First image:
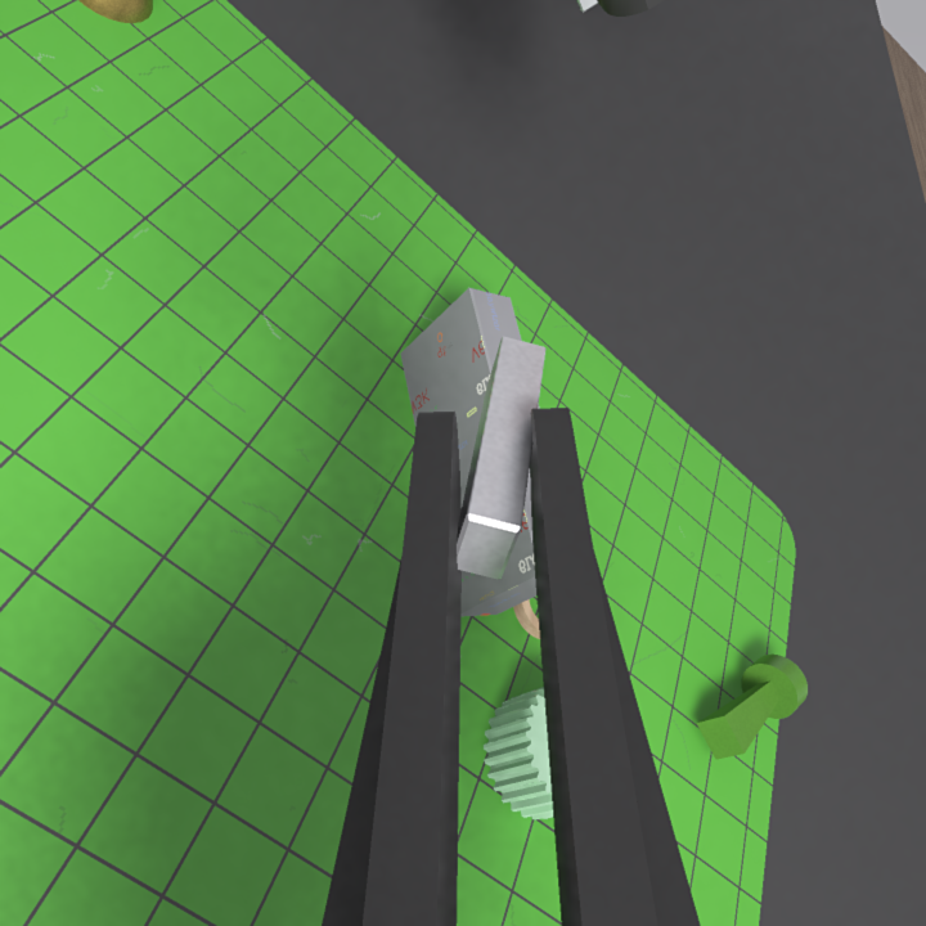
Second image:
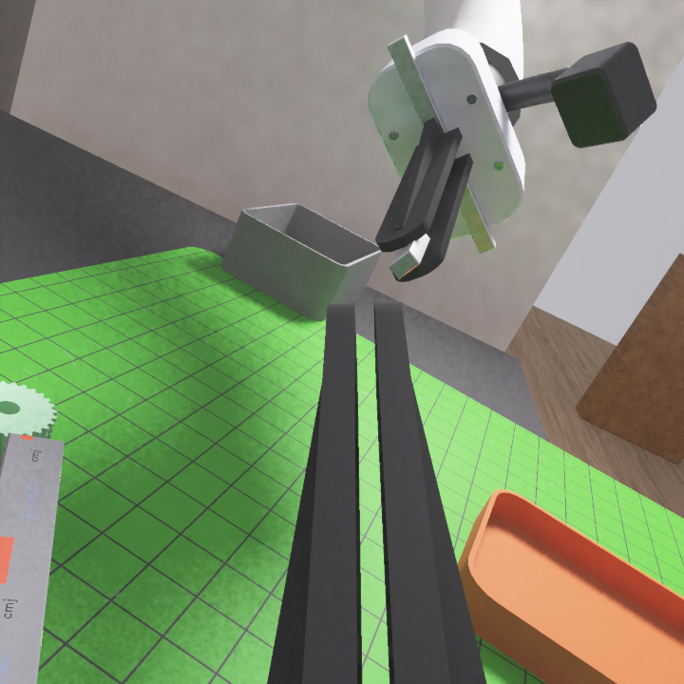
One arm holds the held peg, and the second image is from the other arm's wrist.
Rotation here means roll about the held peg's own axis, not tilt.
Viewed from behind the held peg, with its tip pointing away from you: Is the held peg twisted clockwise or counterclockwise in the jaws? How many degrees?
15° clockwise
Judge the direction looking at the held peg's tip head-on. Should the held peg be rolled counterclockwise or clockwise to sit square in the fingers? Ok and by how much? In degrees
15° clockwise
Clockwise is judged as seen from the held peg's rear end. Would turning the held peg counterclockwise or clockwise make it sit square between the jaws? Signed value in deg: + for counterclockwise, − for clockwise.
15
